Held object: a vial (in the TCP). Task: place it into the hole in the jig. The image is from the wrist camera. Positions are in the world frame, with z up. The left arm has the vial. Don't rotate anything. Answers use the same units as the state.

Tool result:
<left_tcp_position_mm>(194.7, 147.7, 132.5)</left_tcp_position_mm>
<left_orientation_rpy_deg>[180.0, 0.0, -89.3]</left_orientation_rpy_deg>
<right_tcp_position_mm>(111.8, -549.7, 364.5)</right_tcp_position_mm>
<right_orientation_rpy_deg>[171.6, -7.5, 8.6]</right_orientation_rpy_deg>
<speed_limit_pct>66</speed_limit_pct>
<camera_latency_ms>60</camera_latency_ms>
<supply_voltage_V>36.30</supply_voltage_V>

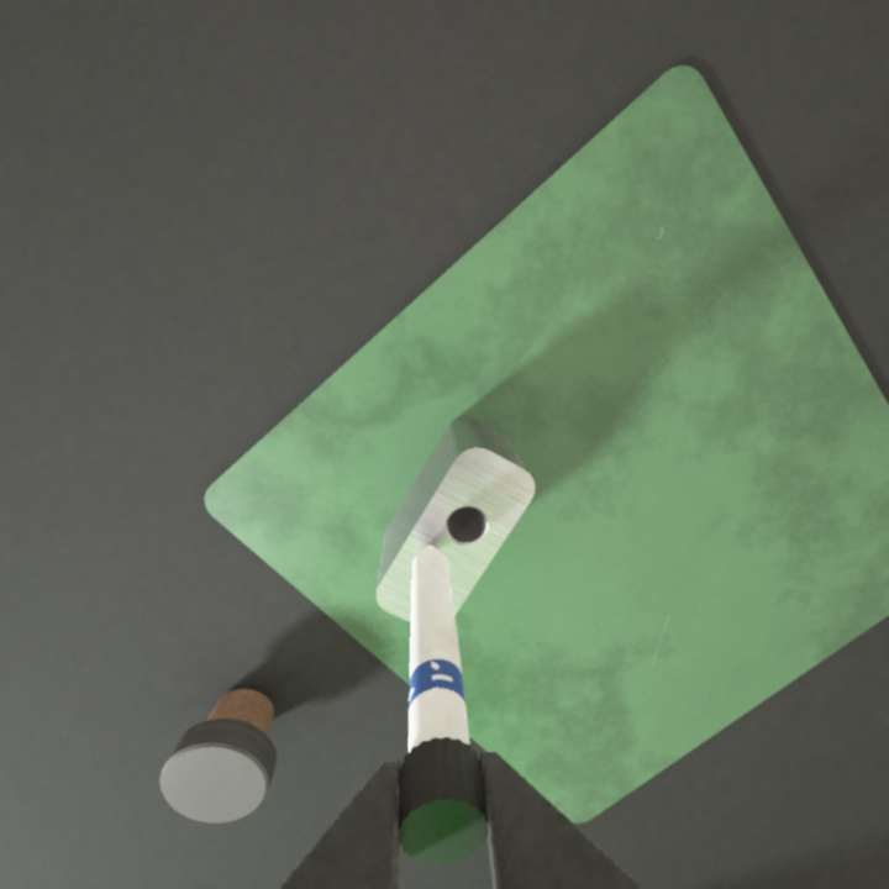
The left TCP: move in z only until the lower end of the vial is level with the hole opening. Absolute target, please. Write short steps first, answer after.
Now at (194.7, 147.7, 132.5)
Move by (0.0, 0.0, -0.2)
x: 194.7 + 0.0 = 194.7
y: 147.7 + 0.0 = 147.7
z: 132.5 - 0.2 = 132.3
Answer: (194.7, 147.7, 132.3)
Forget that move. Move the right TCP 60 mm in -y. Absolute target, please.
(111.8, -609.7, 364.5)
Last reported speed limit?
66%
